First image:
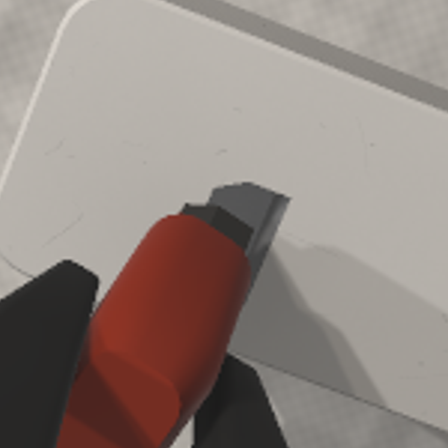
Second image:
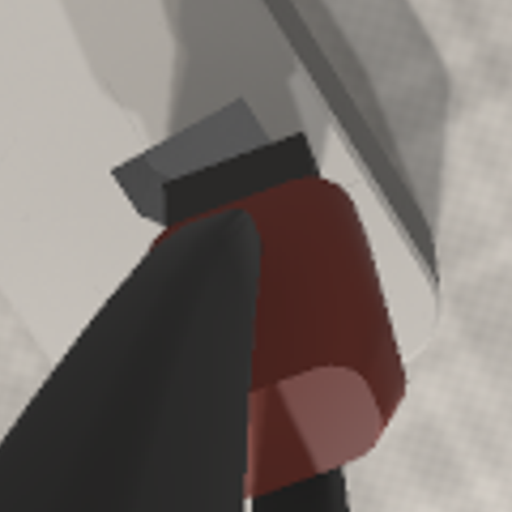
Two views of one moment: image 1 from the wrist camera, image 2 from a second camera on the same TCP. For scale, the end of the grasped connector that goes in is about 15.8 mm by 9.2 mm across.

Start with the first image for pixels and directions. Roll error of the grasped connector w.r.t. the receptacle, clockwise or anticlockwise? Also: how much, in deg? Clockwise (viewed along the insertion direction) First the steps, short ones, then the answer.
Across its tip, its midline runs from [163, 235] to [222, 274]
Matched to the receptacle, that would run from [160, 240] to [225, 269]
So it's rolled about 11° clockwise
So: 11 degrees clockwise
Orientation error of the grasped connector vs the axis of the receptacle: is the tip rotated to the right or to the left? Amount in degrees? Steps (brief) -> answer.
Tip at [193, 255]
30 mm back along its center line: [139, 362]
If it were straight, that would be at [182, 366]
The difference has a component of 43.2 px to the left
At about 9.32 px/mm, that's 43.2 / 9.32 = 4.6 mm
Its back end leans asin(4.6 / 30) = 9° that way, so its tip points to the right
So: 9 degrees right
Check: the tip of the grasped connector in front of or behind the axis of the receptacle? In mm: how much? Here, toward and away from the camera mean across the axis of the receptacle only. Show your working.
The first image: tip at [193, 255], receptacle at [232, 239]
The second image: tip at [248, 191], receptacle at [200, 171]
Let g be the gap along the axis, d the offset away from the first image's camera, and s the offset to the right in the first image
s ≈ -5.1 mm
In the first image it looks 2.1 mm out along the axis: 0.38 g + 0.93 d + 0.04 s = 2.1
In the second image it looks 1.1 mm out along the axis: 0.38 g - 0.81 d - 0.45 s = 1.1
Solving: g = 1.1 mm, d = 2.0 mm
So: 2.0 mm behind
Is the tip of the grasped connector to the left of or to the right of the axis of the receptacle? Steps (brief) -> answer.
Tip at [193, 255], receptacle at [232, 239]
Gap along the axis ≈ 1.2 mm
Pushed straight in, it lands at [193, 251]
Its miss has a component of 38.4 px to the left
Scale that way ≈ 7.57 px/mm
Offset = 38.4 / 7.57 = 5.1 mm
So: left
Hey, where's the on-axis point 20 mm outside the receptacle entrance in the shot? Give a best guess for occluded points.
[231, 306]
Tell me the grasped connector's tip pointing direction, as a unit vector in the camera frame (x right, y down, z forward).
[0.15, -0.18, 0.97]
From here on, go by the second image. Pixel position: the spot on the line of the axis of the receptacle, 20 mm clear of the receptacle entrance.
[185, 249]
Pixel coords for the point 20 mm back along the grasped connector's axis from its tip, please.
[263, 289]
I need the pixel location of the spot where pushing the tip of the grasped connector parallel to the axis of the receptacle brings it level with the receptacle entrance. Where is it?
[248, 187]
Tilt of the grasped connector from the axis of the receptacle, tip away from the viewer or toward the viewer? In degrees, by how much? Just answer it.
5 degrees toward
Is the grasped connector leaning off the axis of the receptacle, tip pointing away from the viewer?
no
